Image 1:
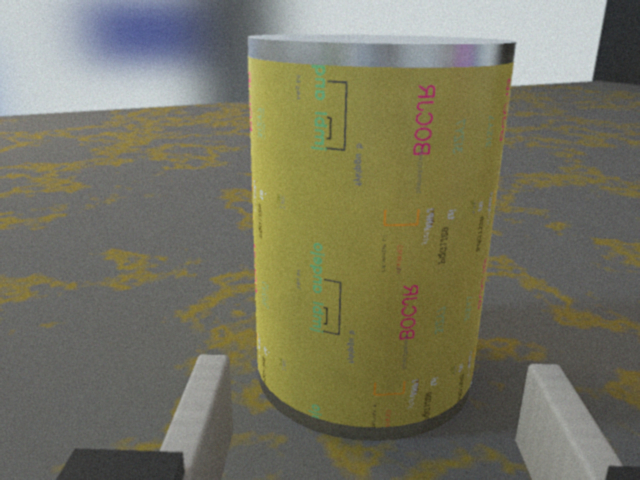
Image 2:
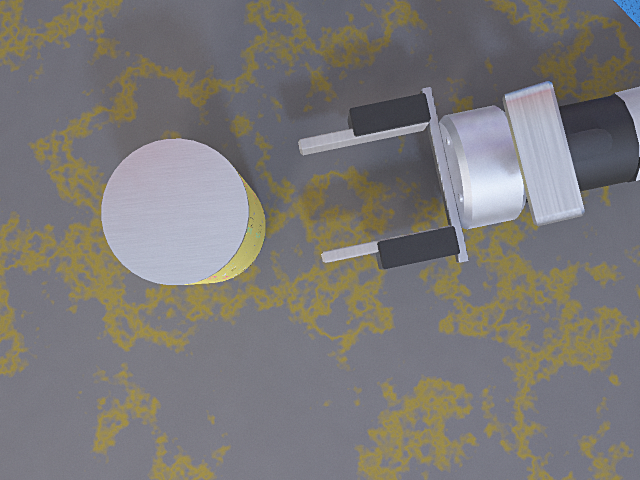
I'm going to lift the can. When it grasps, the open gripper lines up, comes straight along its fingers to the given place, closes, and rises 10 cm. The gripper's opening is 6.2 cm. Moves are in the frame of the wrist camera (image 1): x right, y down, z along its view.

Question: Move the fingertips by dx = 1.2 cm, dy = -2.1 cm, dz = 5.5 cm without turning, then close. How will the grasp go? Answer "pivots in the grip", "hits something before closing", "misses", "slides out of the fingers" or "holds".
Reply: hits something before closing

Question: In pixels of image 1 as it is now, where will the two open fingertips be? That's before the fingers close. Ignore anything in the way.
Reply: (298, 278) and (497, 283)

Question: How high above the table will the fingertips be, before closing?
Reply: 3.9 cm

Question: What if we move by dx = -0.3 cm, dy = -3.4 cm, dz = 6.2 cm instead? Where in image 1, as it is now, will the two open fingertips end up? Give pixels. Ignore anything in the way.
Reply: (253, 235) and (443, 240)

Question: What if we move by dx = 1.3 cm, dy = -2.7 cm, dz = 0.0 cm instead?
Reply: (290, 266) and (578, 273)
